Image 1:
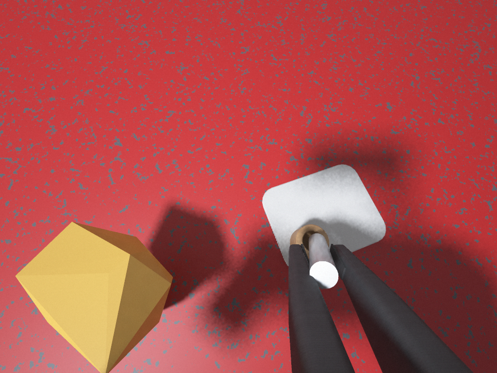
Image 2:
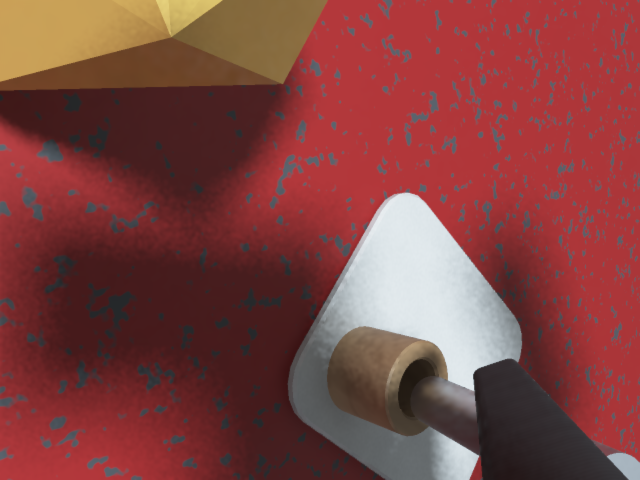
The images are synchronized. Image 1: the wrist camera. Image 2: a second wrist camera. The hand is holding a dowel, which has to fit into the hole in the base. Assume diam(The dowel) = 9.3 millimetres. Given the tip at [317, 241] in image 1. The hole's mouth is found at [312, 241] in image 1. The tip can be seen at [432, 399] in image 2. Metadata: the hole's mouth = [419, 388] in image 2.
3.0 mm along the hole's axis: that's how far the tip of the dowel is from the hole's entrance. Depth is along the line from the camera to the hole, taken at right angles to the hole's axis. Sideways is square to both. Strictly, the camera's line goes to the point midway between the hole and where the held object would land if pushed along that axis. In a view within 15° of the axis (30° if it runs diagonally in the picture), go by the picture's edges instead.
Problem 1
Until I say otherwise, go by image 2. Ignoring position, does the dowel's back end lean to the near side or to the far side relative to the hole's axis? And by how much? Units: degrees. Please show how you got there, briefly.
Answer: If it were straight, the dowel would be seen about 54° from end-on
It's seen about 30° from end-on
Its back end leans 54 - 30 = 24° to the near side, so its tip points to the far side
Answer: 24° to the near side
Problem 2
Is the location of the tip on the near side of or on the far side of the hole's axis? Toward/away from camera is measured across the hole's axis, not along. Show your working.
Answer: Image 2: tip at [432, 399], hole at [419, 388]
Image 1: tip at [317, 241], hole at [312, 241]
Let g be the gap along the axis, d the offset away from image 2's camera, and s the offset downward in image 2
s ≈ 1.3 mm
In image 2 it looks 2.9 mm out along the axis: 0.8 g + 0.61 d = 2.9
In image 1 it looks 2.2 mm out along the axis: 0.32 g + 0.87 d + 0.37 s = 2.2
Solving: g = 2.9 mm, d = 0.9 mm
Answer: Far side
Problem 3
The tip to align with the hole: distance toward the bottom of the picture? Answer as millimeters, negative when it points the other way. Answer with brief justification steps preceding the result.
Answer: Tip at [432, 399], hole at [419, 388]
Gap along the axis ≈ 3.0 mm
Pushed straight in, it lands at [420, 395]
Its miss has a component of 6.8 px toward the bottom of the picture
Scale that way ≈ 5.16 px/mm
Offset = 6.8 / 5.16 = 1.3 mm
Answer: -1.3
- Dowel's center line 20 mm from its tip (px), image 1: [319, 252]
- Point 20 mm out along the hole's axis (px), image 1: [325, 237]
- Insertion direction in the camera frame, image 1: [-0.03, 0.31, 0.95]
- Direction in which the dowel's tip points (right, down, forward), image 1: [0.26, 0.01, 0.96]
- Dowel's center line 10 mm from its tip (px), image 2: [458, 413]
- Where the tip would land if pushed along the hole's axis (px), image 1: [315, 242]
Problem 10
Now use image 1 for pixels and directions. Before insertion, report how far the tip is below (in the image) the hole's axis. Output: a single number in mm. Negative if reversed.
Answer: 0.9
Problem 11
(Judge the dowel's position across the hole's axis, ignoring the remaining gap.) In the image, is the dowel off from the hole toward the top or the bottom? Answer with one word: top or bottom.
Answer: bottom
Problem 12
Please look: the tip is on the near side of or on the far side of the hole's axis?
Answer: Far side
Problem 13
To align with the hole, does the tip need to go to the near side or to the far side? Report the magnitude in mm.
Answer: 1.3 mm to the near side
